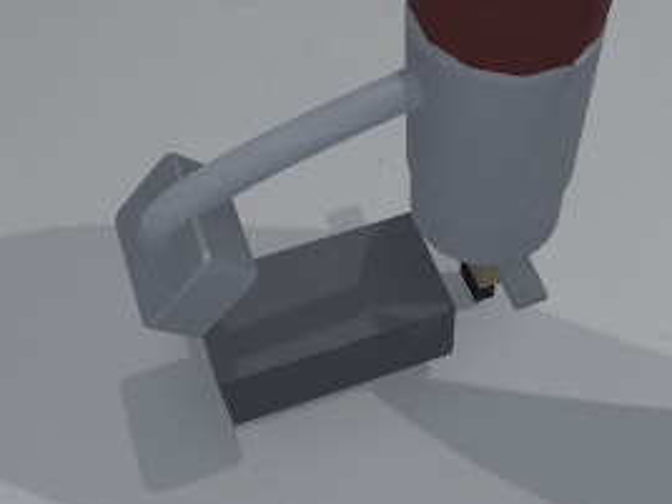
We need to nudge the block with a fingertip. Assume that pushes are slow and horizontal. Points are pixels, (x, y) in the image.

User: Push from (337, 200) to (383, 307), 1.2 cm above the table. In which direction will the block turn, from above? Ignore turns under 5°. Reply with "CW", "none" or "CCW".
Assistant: CW
